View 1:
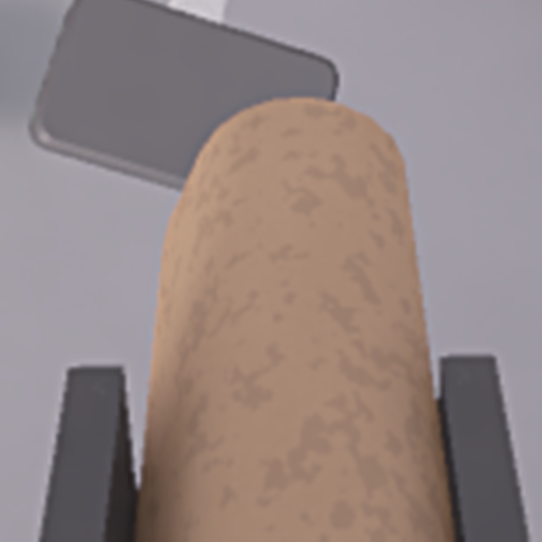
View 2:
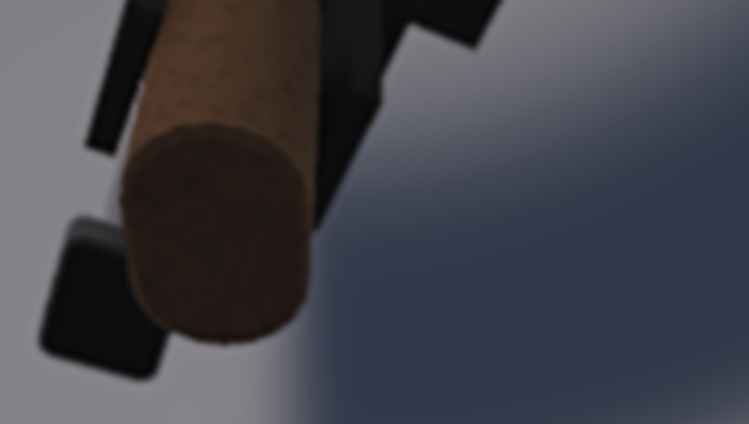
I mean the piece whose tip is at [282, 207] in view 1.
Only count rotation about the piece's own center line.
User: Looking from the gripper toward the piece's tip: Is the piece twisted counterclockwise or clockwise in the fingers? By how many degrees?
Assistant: 22.9° clockwise
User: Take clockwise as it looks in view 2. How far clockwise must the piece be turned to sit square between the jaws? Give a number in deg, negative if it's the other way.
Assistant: 22.9
